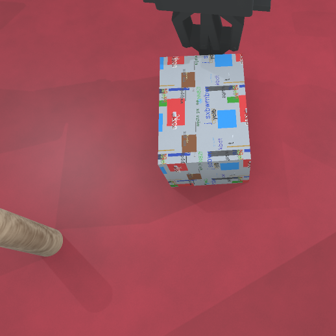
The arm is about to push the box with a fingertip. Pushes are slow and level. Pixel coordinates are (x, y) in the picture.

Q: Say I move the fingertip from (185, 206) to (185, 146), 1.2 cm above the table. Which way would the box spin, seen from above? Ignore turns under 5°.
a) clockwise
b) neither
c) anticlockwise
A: a
